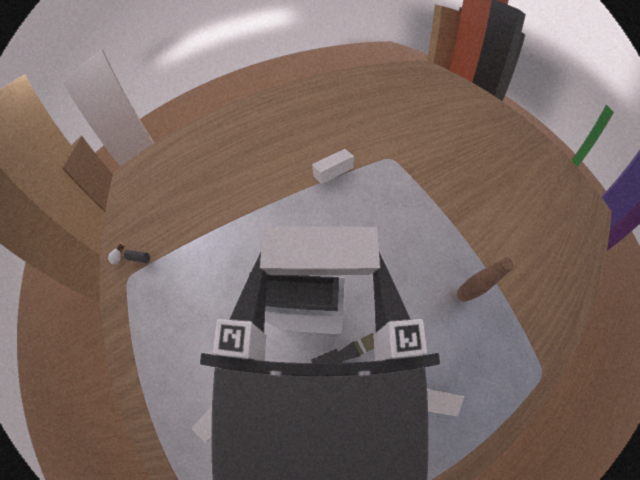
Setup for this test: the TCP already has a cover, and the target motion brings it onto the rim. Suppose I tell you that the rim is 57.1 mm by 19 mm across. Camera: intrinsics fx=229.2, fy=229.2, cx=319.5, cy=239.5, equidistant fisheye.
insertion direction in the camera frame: [0.07, 0.49, 0.87]
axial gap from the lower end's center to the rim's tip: 4.5 mm

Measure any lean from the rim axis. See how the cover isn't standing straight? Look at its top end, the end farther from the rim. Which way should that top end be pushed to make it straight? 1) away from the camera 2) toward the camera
1

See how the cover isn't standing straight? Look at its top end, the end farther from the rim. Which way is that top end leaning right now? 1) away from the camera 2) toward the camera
2
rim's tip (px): (290,289)
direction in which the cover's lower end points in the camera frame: [0.00, 0.29, 0.96]

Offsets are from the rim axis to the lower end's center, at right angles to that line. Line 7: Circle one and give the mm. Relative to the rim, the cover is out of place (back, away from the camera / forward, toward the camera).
Back, away from the camera, 11.5 mm

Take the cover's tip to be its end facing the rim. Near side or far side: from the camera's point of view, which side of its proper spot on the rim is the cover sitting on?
Far side
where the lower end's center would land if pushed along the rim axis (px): (320,260)
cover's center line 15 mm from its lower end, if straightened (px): (318,246)

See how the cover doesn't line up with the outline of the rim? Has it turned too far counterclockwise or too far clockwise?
counterclockwise

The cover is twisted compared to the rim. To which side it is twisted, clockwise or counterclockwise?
Counterclockwise
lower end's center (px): (319,257)
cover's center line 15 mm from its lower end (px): (319,251)
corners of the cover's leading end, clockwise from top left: (272,240), (367,240), (369,274), (270,274)
